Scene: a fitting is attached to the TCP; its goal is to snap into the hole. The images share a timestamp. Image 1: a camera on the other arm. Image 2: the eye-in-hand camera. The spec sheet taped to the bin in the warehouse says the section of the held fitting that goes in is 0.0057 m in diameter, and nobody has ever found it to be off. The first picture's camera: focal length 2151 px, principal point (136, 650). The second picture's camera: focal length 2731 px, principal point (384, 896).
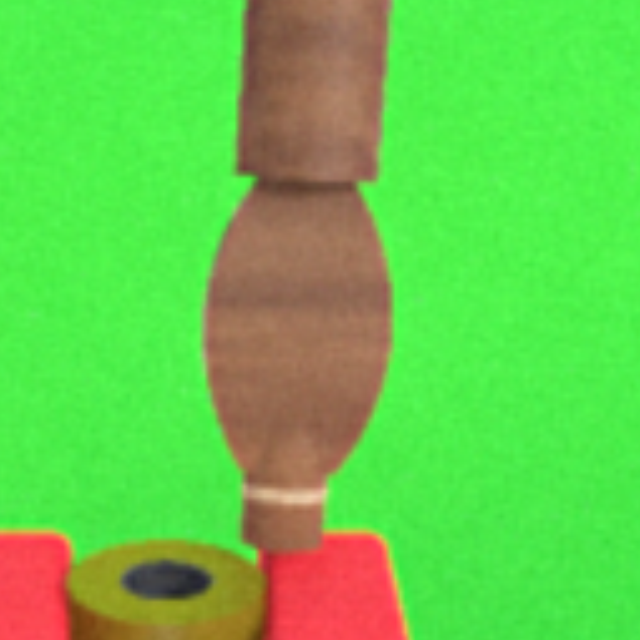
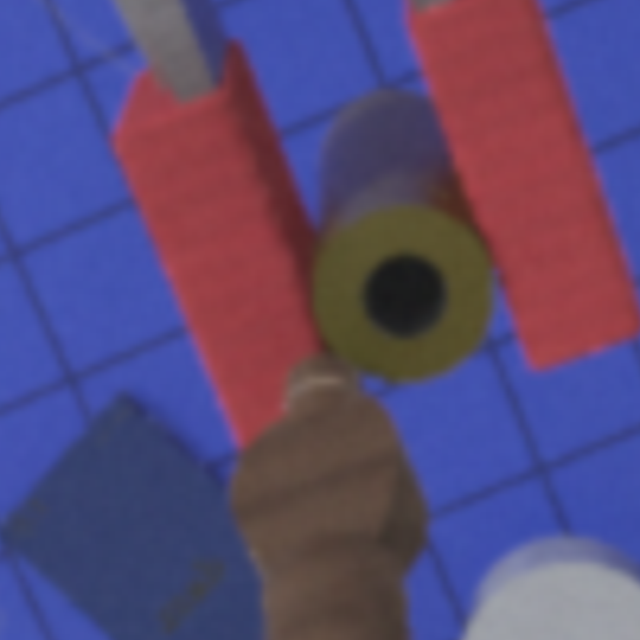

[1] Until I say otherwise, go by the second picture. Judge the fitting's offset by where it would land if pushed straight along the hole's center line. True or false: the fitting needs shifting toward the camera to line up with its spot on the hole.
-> True

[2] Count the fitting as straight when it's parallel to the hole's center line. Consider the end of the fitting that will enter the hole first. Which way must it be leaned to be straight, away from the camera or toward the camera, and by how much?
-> Away from the camera, 15°

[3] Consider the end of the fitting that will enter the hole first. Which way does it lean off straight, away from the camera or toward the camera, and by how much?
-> Toward the camera, 15°

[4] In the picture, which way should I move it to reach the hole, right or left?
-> right

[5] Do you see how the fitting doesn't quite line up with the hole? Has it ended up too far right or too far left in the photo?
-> It's ended up too far left.

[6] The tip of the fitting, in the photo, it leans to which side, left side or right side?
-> left

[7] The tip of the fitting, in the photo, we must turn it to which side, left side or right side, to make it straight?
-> right
